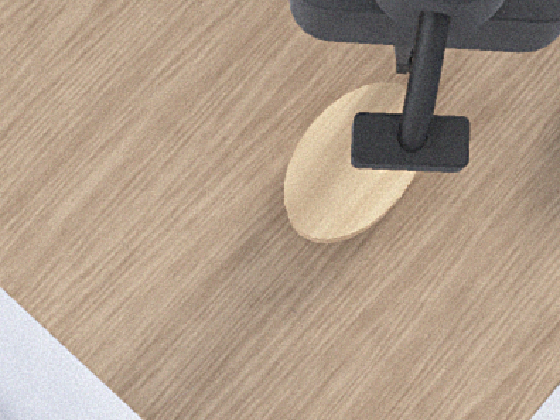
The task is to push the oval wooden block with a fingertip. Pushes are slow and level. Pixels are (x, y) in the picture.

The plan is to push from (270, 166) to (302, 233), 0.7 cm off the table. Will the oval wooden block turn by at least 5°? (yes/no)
yes
